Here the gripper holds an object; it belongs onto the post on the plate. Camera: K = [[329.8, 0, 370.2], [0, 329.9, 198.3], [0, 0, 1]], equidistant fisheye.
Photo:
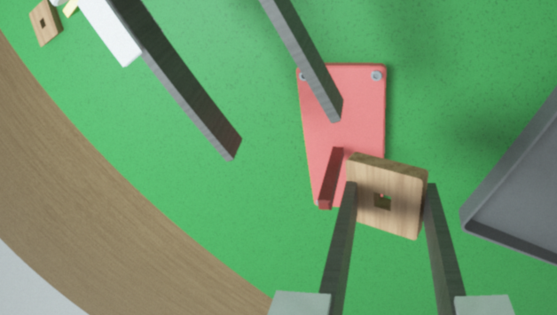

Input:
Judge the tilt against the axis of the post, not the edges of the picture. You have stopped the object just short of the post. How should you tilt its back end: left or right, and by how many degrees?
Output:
Right, 22°
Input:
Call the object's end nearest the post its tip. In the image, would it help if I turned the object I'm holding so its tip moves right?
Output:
No
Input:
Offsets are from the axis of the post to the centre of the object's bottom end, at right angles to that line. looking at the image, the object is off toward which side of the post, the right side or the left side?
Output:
the right side
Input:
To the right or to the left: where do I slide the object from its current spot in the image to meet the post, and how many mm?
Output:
To the left, 31 mm
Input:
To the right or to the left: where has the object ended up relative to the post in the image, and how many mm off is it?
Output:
To the right, 31 mm
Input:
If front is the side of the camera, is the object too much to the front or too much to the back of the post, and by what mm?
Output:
Too much to the front, 33 mm.
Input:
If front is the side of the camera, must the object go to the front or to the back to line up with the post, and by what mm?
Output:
To the back, 33 mm.
